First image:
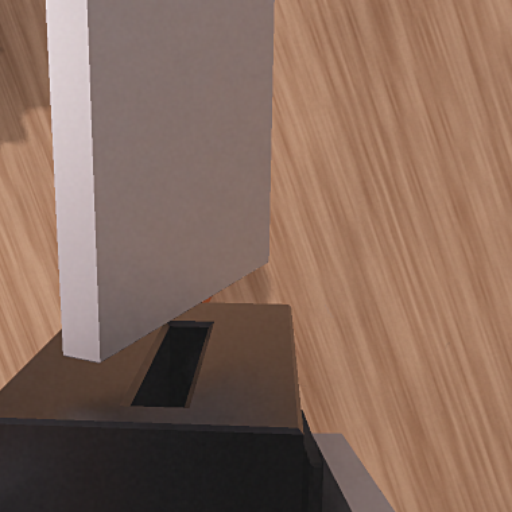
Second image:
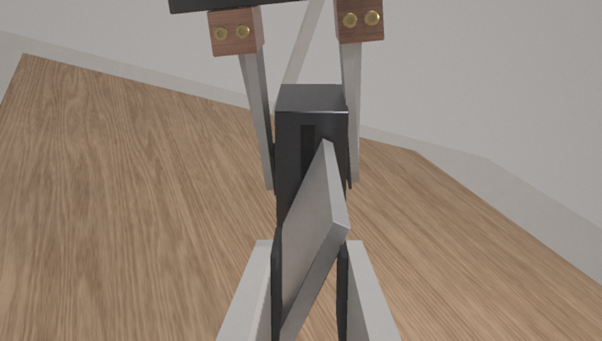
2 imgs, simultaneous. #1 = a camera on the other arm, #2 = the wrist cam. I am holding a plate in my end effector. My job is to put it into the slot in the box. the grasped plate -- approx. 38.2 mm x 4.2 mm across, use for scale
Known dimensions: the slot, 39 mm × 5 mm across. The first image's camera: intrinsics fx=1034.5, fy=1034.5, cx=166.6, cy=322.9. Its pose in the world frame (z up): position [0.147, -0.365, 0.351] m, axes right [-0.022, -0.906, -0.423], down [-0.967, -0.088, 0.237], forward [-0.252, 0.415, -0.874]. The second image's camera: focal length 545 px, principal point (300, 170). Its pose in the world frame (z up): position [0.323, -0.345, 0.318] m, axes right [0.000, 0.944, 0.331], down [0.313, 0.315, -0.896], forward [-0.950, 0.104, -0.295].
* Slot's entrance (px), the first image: (175, 356)
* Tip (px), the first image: (179, 303)
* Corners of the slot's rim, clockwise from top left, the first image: (169, 321), (209, 322), (182, 405), (127, 404)
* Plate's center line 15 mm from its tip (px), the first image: (178, 168)
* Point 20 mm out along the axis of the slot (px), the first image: (176, 169)
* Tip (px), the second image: (307, 184)
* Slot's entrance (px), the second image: (308, 173)
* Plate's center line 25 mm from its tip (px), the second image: (306, 202)
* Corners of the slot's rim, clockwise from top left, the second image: (301, 126), (314, 126), (313, 216), (301, 216)
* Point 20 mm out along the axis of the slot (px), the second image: (307, 193)
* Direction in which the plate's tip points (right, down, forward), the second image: [0.02, -0.23, 0.97]
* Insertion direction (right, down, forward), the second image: [0.02, -0.37, 0.93]
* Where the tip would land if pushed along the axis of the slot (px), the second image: (307, 179)
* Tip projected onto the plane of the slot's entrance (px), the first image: (178, 351)
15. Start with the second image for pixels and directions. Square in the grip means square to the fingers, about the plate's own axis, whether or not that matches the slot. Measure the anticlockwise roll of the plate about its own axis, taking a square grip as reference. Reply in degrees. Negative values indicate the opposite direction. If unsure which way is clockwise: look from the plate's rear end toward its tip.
-24
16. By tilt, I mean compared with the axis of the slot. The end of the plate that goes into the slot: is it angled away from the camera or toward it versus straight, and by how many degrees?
Away from the camera, 8°
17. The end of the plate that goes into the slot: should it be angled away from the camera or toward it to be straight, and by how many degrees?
Toward the camera, 8°
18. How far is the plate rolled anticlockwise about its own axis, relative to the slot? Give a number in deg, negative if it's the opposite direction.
-24
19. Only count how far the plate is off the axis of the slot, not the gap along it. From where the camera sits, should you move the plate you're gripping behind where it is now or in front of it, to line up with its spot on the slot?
In front
